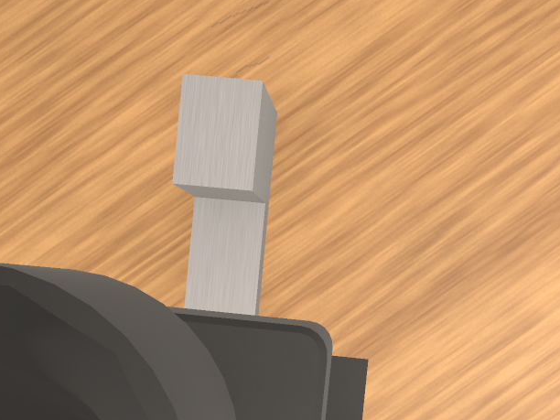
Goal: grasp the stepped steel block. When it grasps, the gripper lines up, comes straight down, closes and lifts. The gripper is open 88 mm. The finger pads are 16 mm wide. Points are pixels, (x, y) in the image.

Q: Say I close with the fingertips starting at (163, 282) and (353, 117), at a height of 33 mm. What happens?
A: It slips out as the fingers close.
